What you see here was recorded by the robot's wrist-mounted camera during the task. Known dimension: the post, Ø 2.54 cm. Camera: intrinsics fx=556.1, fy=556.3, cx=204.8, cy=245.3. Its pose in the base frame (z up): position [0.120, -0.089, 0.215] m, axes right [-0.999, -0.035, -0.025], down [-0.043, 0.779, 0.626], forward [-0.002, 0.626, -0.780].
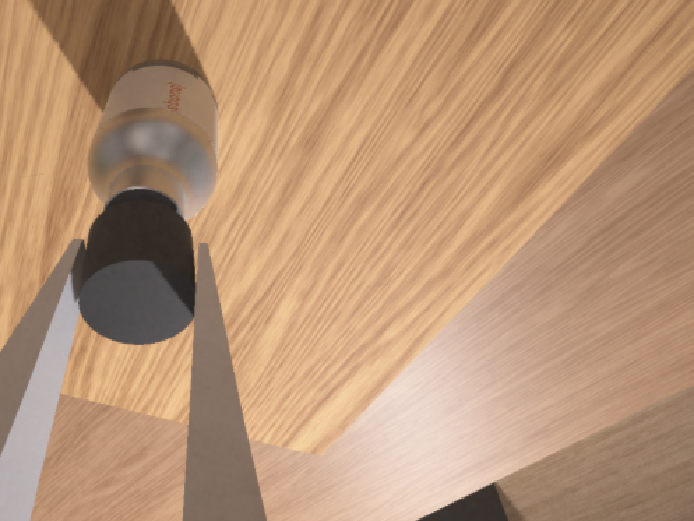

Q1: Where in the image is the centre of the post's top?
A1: (143, 221)
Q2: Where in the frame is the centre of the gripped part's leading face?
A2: (140, 242)
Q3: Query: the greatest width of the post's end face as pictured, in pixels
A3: 79 px
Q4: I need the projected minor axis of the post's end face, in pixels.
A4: 62 px
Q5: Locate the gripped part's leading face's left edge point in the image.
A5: (88, 236)
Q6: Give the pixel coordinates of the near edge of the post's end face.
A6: (149, 189)
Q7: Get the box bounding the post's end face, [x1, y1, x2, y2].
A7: [104, 188, 182, 251]
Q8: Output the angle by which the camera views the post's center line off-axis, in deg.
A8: 37°
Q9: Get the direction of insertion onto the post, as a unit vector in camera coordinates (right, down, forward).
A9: [0.03, -0.63, 0.78]
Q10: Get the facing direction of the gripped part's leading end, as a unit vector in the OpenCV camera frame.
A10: [-0.07, -0.63, 0.77]
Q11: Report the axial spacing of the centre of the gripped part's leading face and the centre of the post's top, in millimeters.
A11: 7 mm
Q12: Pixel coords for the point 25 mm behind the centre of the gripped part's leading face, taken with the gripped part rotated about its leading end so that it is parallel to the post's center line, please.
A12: (130, 300)
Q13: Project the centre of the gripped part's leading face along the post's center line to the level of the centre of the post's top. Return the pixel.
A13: (143, 228)
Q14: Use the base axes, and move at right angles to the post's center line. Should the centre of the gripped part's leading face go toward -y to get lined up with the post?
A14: Yes
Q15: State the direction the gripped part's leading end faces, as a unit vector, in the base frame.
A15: [0.10, 0.00, -1.00]
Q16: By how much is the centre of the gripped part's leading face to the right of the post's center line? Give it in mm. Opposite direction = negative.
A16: 0
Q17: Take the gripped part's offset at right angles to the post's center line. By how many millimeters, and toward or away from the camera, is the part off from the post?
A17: 3 mm away from the camera.
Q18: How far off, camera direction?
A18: 3 mm too far from the camera.
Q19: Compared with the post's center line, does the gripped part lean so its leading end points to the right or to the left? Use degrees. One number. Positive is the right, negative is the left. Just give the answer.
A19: -5
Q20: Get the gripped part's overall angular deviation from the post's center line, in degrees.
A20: 6°
